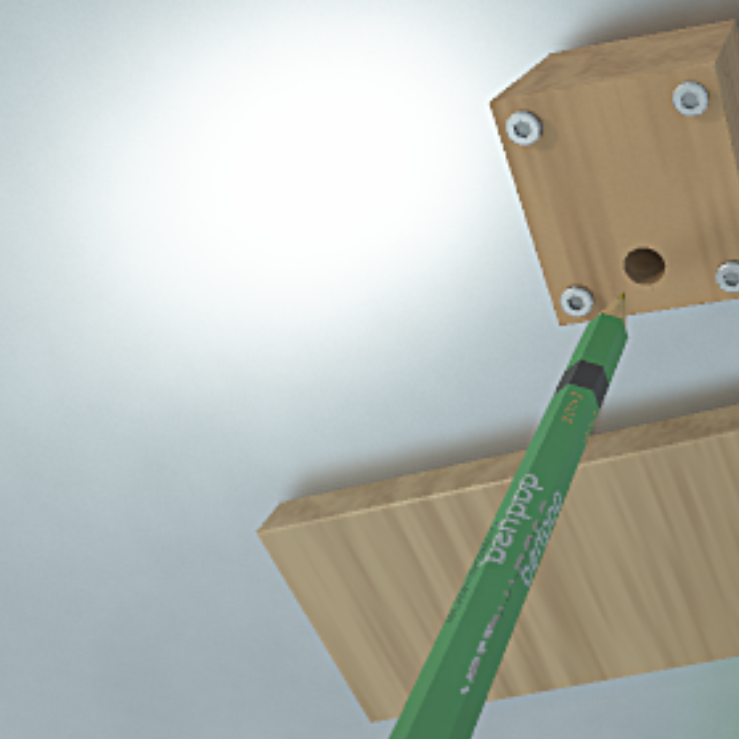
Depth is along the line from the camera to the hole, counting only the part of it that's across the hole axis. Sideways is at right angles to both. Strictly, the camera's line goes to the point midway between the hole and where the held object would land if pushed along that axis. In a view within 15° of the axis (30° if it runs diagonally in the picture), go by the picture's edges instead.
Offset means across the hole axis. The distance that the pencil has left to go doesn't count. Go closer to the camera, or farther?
Closer.

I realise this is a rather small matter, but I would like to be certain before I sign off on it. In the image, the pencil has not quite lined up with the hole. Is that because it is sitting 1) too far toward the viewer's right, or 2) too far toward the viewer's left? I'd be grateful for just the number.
2

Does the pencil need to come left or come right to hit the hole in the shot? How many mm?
Right, 2 mm

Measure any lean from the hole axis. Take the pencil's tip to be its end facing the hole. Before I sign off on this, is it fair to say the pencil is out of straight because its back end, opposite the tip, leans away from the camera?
Yes
